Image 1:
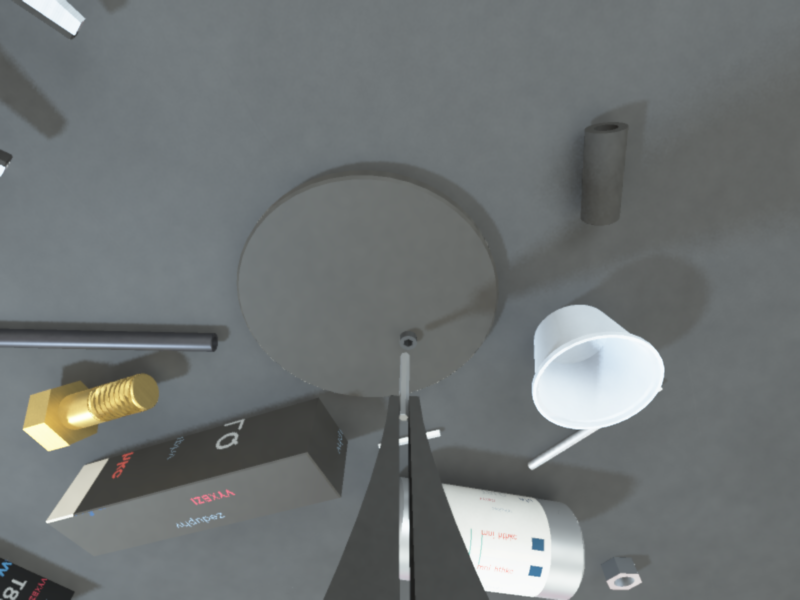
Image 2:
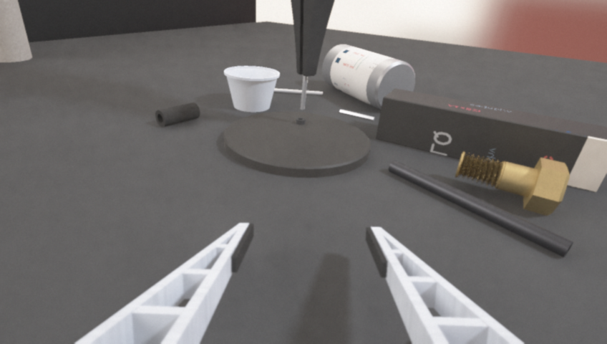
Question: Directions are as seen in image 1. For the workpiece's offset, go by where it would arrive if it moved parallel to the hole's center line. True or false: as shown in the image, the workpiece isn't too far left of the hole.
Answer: False
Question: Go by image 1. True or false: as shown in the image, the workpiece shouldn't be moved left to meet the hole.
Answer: True
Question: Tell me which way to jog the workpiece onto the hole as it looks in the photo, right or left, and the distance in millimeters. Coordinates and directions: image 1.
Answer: Right, 1.3 millimeters
